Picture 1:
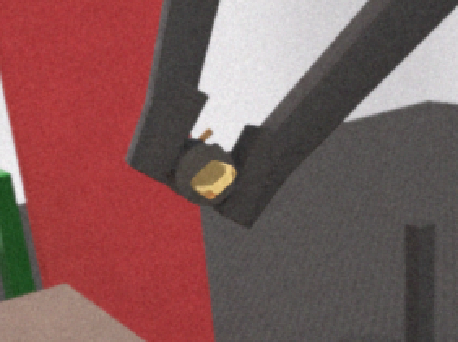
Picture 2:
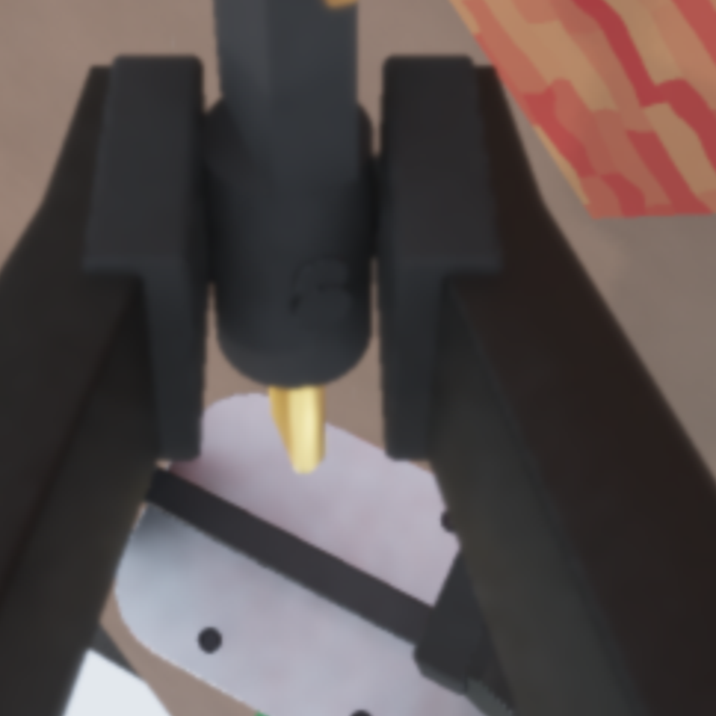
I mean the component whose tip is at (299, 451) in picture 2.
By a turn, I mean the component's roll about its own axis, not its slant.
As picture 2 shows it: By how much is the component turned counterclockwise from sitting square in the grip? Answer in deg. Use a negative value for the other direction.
20
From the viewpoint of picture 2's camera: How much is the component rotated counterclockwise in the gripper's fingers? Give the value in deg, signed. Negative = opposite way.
20
